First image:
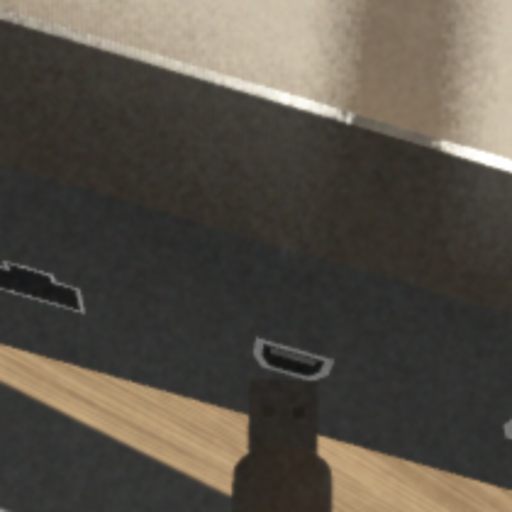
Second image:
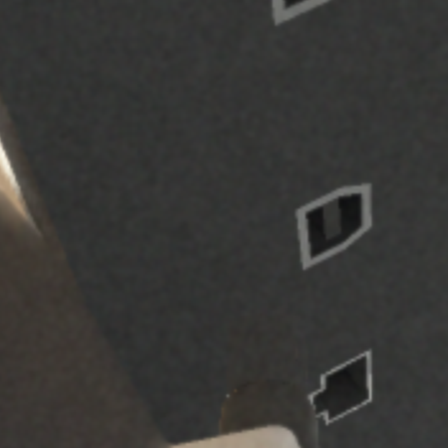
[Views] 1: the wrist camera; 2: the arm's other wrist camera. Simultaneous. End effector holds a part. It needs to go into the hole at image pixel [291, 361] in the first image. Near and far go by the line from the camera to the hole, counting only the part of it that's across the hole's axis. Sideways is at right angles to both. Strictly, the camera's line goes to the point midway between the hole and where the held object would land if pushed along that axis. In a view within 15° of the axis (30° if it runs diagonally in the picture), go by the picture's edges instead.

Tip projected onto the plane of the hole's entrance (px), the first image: (305, 320)
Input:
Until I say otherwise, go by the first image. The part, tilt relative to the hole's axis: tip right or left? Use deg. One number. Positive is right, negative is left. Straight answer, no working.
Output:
-10
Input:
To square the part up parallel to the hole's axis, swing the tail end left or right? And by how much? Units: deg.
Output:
10° left
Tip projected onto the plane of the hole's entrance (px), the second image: (227, 276)
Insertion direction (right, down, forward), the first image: [0.26, -0.94, 0.22]
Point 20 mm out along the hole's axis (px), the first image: (253, 497)
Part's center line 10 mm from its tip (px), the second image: (270, 400)
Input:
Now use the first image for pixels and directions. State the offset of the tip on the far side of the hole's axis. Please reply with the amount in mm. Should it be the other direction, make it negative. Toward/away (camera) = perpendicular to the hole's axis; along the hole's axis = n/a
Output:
-15.1
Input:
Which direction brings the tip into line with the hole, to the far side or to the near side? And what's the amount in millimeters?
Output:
15.1 mm to the far side
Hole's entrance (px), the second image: (335, 223)
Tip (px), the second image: (270, 336)
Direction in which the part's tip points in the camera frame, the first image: [0.01, -0.77, 0.64]
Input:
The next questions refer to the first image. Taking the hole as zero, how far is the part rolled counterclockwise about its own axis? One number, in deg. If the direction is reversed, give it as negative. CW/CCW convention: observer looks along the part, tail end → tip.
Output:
9
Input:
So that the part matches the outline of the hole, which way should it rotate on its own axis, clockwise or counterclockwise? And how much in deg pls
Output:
9° clockwise
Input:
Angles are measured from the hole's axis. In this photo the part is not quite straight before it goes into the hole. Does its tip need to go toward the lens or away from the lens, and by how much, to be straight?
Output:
Toward the lens, 28°
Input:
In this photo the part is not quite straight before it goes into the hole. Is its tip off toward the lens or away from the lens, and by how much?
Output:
Away from the lens, 28°
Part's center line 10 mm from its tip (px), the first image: (282, 461)
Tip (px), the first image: (283, 400)
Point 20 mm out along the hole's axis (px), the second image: (425, 332)
